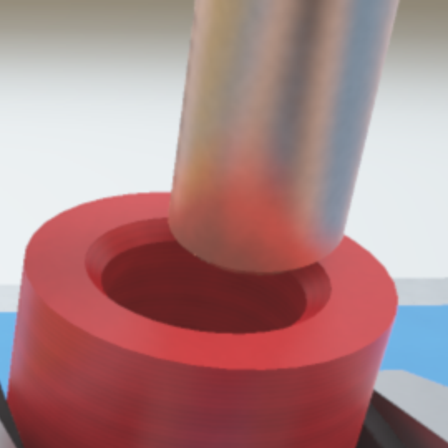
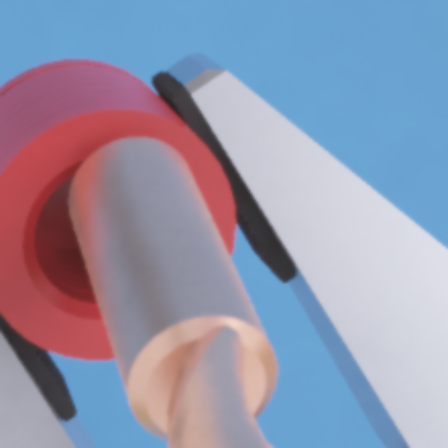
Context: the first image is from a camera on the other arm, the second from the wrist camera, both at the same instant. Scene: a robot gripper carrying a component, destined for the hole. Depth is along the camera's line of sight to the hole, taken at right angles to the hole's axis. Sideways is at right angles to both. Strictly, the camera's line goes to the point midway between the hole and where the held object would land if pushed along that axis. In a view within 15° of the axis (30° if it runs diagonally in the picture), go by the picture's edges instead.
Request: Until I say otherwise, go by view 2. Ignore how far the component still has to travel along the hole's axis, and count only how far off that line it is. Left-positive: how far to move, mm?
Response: 1.5 mm

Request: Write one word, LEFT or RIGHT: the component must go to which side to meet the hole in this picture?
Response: LEFT

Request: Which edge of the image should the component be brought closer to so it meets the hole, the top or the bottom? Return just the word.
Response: bottom

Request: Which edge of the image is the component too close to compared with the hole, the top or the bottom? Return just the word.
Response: top

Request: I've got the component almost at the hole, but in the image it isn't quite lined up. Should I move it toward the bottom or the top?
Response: bottom

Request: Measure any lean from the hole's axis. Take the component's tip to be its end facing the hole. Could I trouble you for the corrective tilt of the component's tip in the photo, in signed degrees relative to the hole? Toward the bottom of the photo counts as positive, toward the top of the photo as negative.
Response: +10°
